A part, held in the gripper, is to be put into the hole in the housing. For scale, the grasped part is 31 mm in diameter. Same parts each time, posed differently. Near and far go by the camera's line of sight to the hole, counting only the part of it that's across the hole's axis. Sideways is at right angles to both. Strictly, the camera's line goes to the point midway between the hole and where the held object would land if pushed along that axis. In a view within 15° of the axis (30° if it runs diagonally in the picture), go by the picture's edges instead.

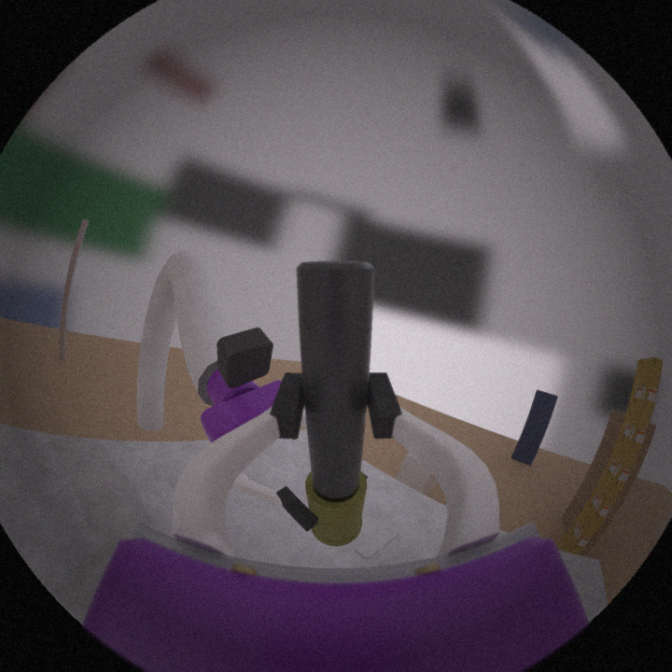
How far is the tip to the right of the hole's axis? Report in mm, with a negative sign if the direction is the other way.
0
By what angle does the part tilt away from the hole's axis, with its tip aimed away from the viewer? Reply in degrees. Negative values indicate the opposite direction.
0.0
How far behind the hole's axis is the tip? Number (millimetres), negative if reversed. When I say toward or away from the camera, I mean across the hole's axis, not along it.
0

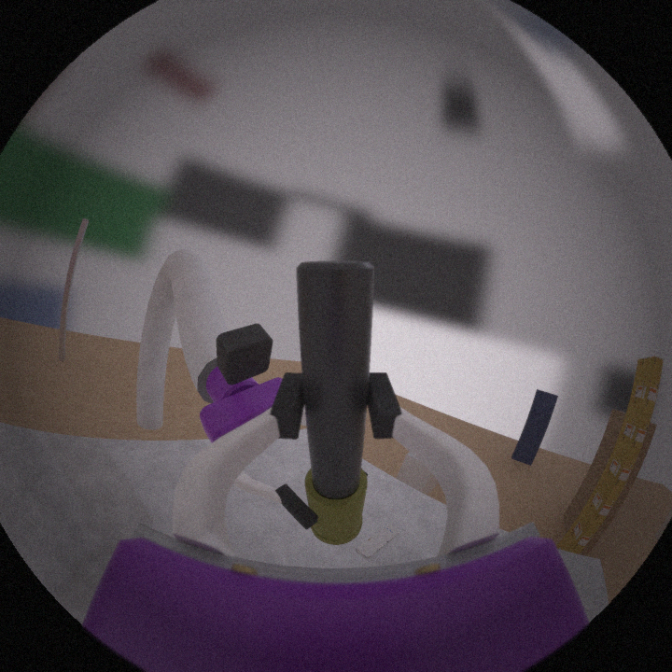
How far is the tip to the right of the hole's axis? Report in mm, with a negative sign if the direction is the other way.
0
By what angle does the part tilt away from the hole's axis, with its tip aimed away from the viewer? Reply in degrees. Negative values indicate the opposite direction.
0.0
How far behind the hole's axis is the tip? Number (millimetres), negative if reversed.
0

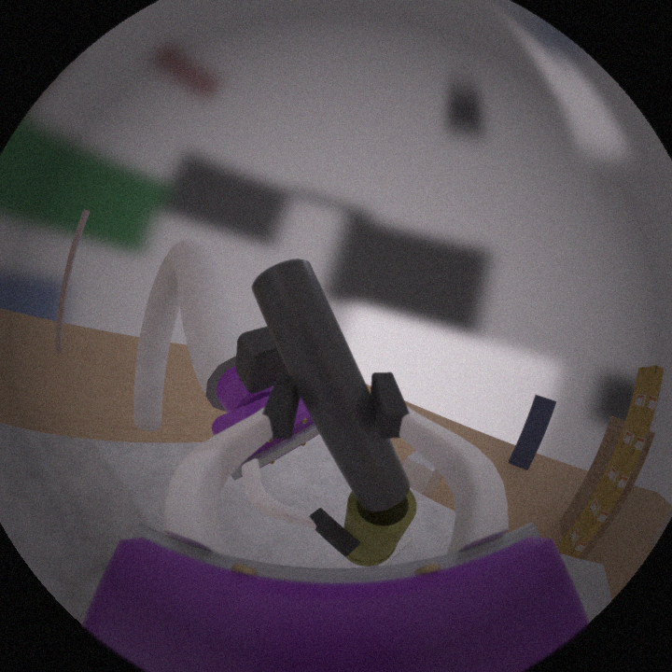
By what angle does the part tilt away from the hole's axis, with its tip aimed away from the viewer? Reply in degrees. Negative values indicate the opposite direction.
-6.6
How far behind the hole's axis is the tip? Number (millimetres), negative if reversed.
+3

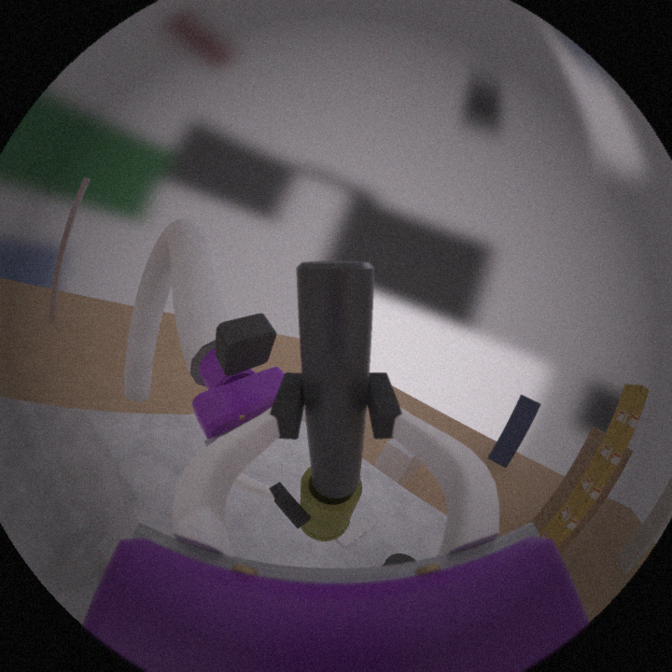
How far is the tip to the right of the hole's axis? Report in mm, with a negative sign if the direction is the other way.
+2
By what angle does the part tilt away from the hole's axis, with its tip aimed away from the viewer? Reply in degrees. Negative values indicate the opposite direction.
-3.9
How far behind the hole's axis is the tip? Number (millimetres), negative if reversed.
+2

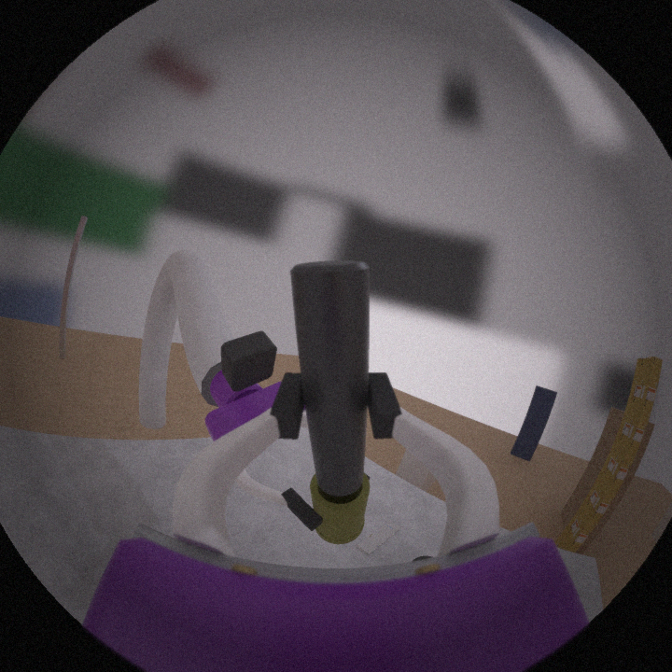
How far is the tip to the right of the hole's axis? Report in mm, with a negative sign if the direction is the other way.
0
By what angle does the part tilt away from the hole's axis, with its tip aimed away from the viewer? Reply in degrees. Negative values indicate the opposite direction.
+0.2
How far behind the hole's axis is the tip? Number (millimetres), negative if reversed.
0

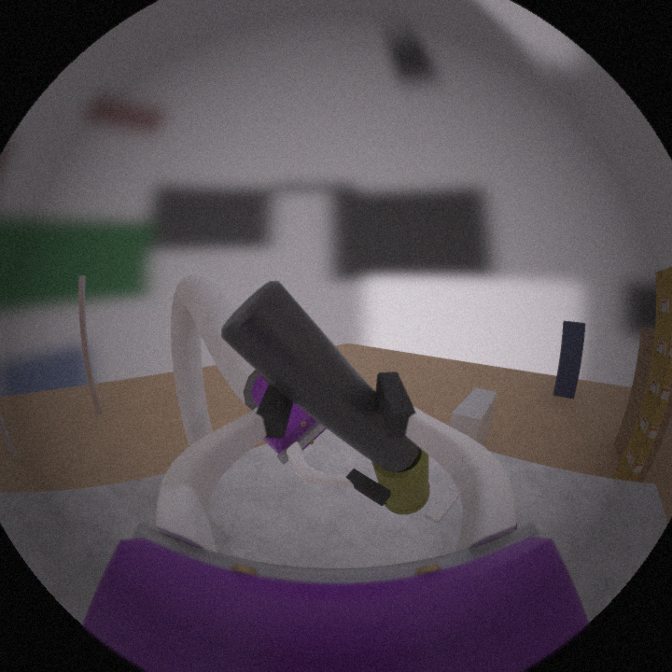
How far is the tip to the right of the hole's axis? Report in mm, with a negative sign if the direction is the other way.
-1
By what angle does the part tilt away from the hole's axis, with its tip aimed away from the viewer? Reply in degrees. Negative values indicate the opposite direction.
+7.9
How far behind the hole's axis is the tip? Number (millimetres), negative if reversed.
-3

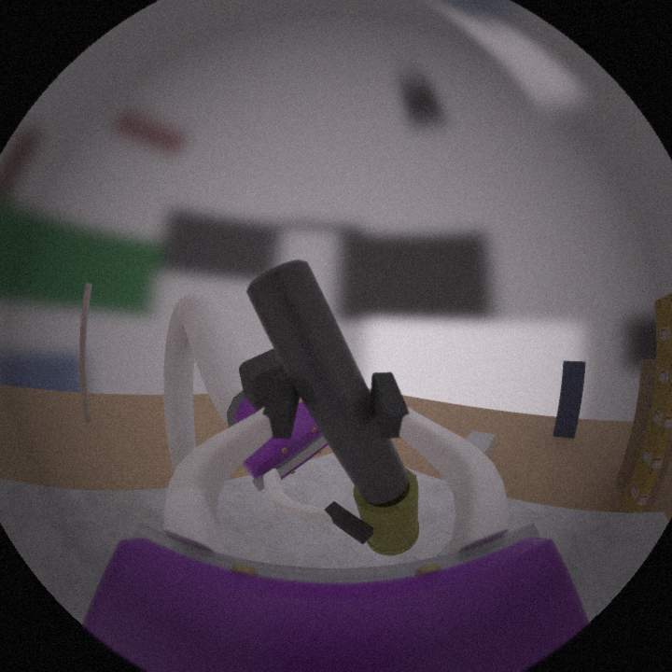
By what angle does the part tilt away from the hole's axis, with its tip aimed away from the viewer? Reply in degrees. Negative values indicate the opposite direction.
-5.0
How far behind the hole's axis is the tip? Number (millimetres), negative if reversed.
-3

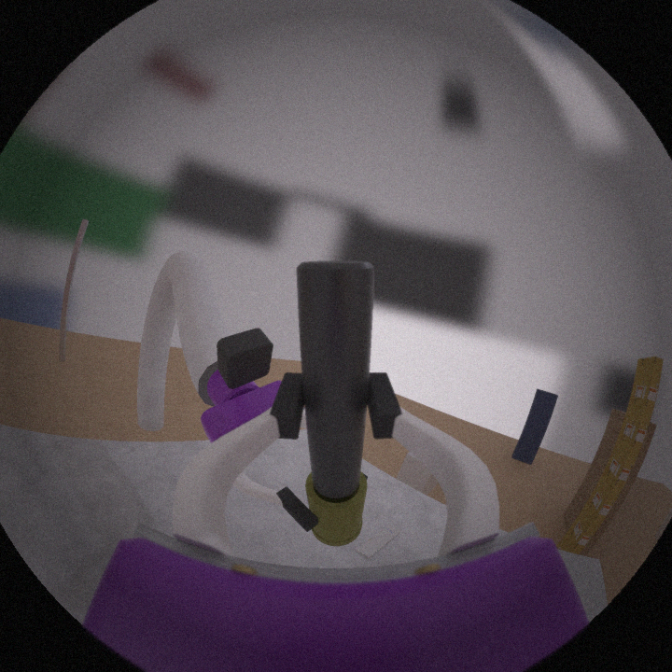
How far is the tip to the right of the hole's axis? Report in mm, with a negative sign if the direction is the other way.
0
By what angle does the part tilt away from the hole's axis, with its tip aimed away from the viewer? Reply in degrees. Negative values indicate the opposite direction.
-0.2
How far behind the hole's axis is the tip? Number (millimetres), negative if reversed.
0
